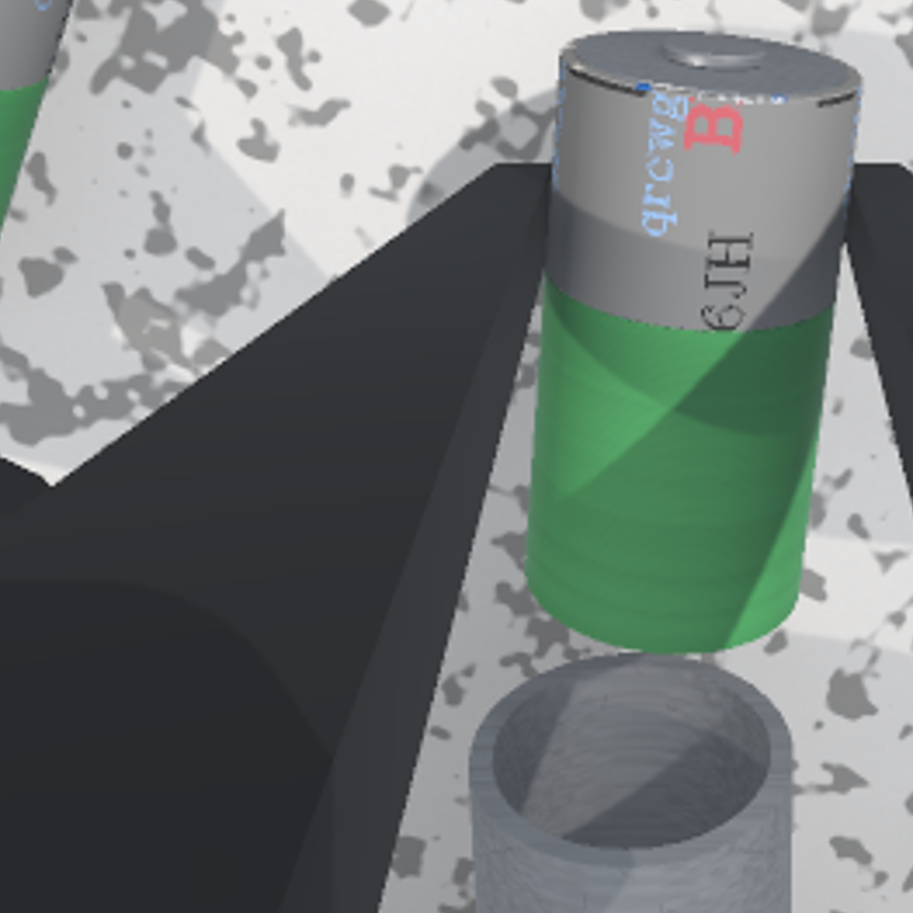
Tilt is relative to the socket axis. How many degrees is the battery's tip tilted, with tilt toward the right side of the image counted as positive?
-5.3°
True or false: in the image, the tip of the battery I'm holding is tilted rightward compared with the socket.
False
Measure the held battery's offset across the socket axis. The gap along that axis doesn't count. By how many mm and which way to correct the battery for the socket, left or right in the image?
3.0 mm left
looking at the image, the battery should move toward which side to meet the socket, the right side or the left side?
the left side
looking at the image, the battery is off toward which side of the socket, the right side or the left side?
the right side
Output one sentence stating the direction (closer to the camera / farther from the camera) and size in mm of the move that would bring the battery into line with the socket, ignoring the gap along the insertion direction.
Move it 3.9 mm closer to the camera.
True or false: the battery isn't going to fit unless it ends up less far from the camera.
True
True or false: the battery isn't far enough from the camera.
False
